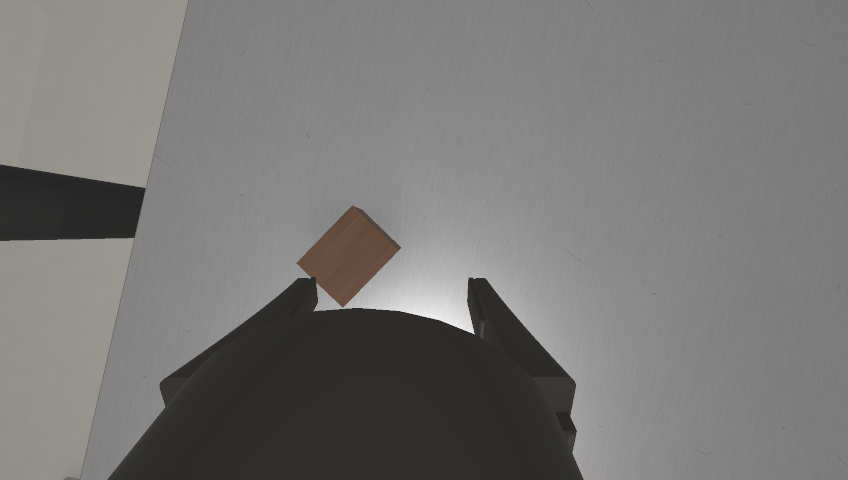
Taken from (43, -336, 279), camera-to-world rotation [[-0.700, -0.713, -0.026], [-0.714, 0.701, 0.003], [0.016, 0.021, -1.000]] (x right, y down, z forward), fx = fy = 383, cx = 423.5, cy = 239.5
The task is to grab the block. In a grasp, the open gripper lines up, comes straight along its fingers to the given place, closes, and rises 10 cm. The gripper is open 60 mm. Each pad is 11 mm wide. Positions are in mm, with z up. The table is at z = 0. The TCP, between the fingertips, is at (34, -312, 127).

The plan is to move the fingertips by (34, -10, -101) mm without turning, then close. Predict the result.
A finger hits the block on the way in.

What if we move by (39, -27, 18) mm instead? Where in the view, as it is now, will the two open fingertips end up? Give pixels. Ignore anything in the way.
(279, 163) and (451, 164)

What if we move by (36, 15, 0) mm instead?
(227, 251) and (379, 251)
